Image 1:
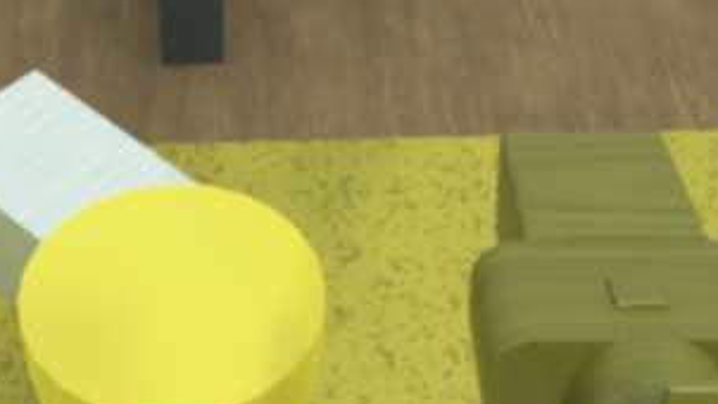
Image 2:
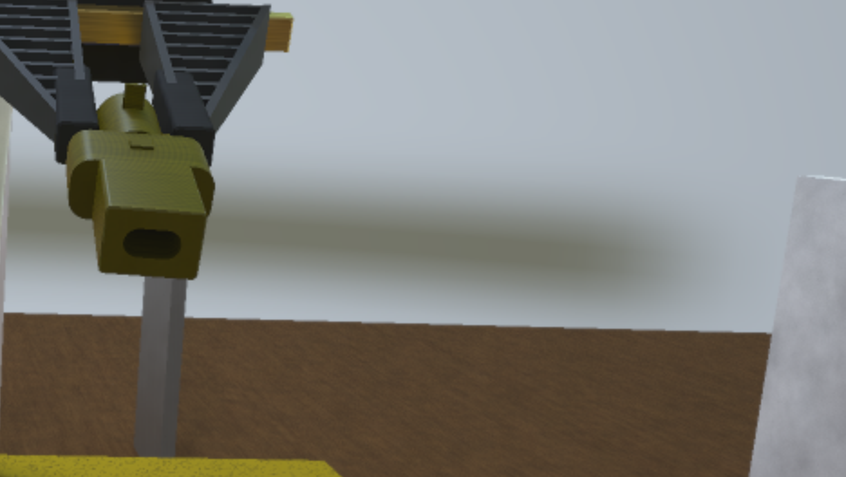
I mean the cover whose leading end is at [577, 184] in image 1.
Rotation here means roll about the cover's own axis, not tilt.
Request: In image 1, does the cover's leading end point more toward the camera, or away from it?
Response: away
